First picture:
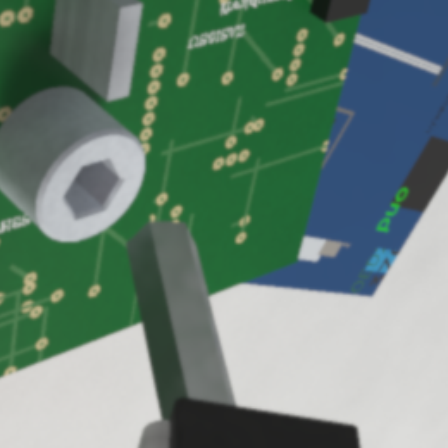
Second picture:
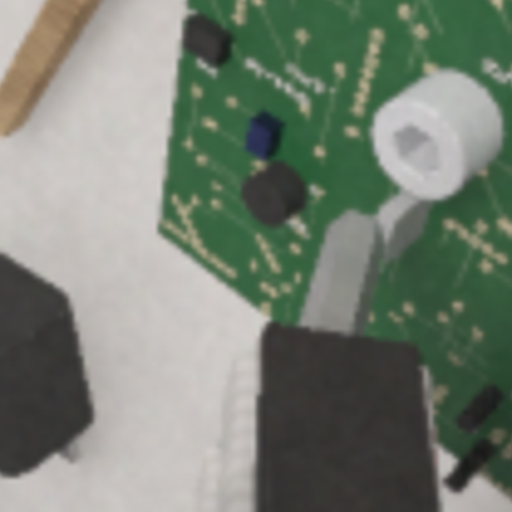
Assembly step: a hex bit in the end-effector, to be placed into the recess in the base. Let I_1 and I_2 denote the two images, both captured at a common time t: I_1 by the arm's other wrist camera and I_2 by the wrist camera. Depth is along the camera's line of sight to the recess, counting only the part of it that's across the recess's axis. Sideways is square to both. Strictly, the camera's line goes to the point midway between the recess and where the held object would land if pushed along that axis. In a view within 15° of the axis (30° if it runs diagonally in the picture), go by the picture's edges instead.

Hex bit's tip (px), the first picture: (160, 241)
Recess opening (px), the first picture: (94, 188)
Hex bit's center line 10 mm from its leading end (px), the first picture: (181, 332)
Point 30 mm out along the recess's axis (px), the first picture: (319, 394)
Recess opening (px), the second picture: (415, 152)
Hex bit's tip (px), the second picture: (358, 231)
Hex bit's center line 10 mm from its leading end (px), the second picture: (341, 296)
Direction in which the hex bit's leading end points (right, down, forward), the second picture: [0.19, -0.54, 0.82]
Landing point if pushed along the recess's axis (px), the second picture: (423, 179)
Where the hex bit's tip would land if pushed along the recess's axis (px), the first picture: (80, 168)
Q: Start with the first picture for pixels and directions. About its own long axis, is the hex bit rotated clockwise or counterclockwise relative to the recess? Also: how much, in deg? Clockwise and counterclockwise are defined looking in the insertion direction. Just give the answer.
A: 0°
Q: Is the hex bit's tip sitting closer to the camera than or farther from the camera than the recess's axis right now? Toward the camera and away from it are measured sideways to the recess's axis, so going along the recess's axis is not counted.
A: Closer
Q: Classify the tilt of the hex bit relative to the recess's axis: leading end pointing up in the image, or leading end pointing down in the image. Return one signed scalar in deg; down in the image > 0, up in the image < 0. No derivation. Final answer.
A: -24
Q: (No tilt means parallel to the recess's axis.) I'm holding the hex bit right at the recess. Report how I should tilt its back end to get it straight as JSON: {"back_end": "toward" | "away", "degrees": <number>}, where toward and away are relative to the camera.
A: {"back_end": "away", "degrees": 14}
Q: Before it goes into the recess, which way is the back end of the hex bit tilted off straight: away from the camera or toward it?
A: The back end is tilted 14° toward the camera.
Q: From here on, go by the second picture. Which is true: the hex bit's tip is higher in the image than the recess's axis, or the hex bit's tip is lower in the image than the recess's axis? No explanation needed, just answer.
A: Lower
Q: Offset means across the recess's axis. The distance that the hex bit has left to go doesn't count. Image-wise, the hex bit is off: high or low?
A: Low
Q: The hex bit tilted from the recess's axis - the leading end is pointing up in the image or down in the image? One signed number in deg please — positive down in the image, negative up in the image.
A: -21
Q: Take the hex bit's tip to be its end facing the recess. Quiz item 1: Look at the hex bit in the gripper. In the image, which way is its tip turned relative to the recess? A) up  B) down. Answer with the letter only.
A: A
